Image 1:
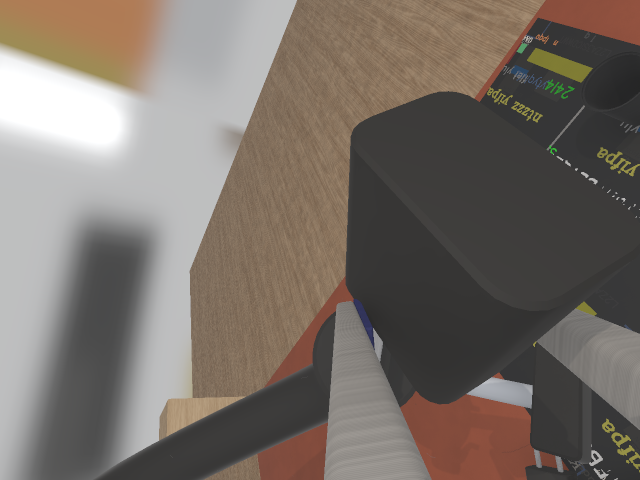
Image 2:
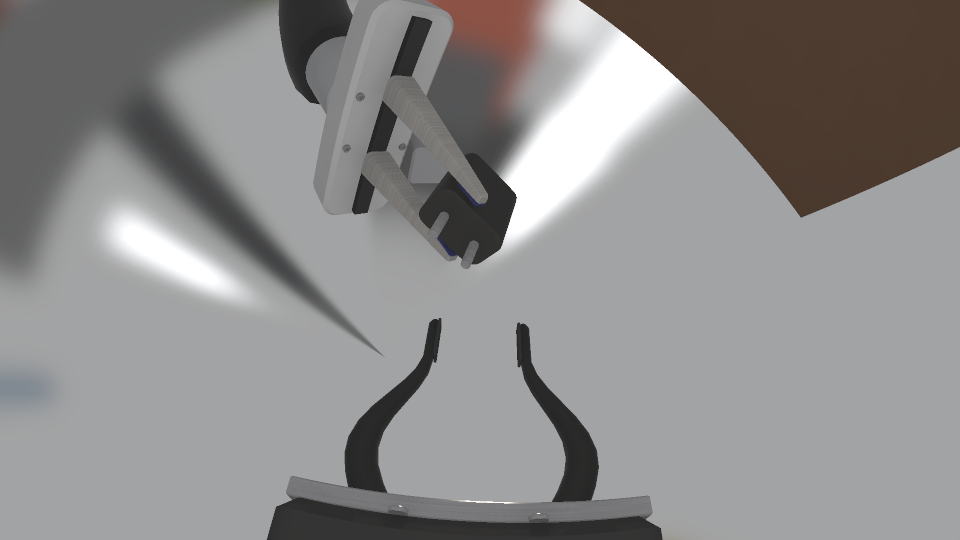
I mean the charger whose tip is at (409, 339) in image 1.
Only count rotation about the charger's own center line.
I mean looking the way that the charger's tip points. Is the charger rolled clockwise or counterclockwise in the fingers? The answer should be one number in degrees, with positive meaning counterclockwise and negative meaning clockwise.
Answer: 21
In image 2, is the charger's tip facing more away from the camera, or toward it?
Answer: Toward
